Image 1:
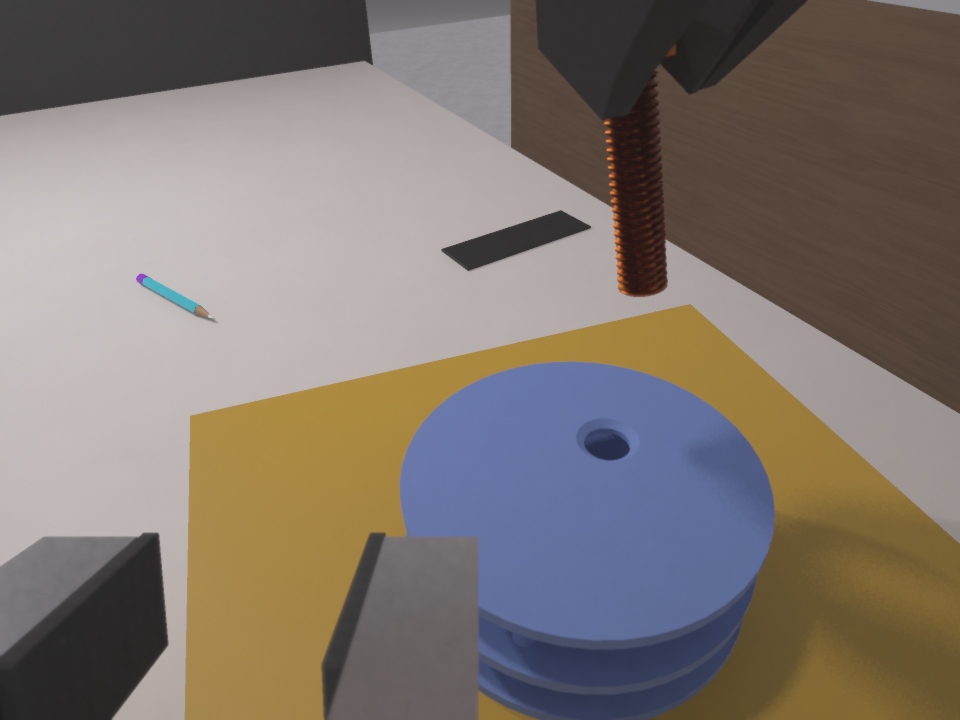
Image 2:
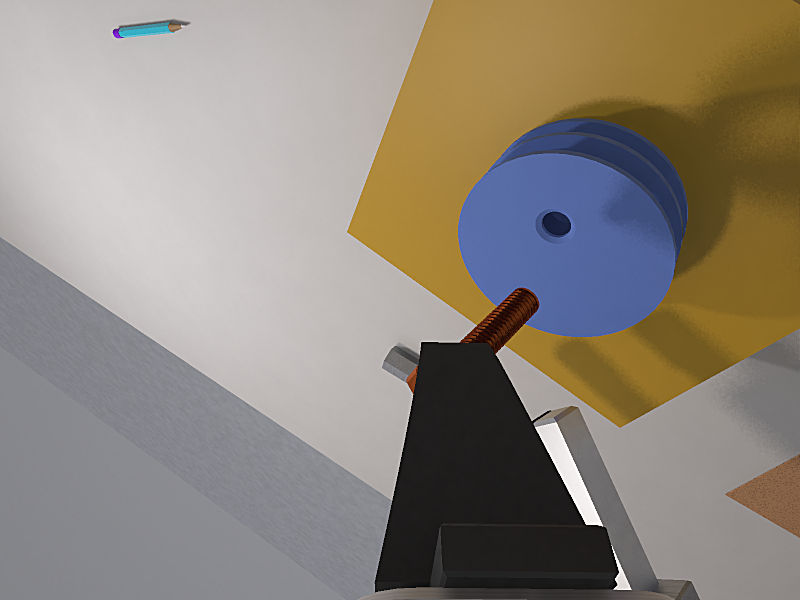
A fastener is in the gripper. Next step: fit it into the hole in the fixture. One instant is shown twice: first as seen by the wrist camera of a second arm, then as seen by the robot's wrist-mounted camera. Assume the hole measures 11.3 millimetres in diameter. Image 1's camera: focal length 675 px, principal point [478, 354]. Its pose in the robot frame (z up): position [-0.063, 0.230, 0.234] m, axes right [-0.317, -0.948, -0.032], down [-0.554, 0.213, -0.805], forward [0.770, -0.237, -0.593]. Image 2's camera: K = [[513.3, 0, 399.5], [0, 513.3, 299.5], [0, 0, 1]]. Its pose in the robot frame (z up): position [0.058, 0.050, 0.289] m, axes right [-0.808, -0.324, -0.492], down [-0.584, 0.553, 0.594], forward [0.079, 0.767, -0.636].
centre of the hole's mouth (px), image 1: [607, 439]
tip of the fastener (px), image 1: [642, 287]
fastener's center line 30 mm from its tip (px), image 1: [633, 135]
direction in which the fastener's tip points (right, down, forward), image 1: [0.17, 0.87, 0.46]
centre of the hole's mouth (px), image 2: [554, 226]
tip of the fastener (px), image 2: [526, 299]
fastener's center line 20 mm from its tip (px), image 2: [491, 334]
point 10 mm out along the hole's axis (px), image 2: [546, 240]
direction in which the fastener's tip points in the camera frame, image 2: [0.66, -0.52, 0.54]
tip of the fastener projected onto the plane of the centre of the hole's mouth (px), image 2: [566, 229]
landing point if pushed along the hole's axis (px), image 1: [622, 448]

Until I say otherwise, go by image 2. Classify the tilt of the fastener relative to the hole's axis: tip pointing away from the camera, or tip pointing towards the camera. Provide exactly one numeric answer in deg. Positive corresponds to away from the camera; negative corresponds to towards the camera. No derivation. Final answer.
-3

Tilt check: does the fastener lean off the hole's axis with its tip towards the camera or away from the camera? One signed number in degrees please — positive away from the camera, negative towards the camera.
-3

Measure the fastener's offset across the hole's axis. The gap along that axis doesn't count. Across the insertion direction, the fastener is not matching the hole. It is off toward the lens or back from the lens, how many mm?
Toward the lens, 1 mm.

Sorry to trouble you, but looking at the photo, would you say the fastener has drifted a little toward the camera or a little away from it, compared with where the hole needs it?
toward

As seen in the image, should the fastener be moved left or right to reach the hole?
Left

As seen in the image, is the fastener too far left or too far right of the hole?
Too far right

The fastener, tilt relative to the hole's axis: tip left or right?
right

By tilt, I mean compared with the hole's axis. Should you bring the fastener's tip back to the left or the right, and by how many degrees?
The left, 11°
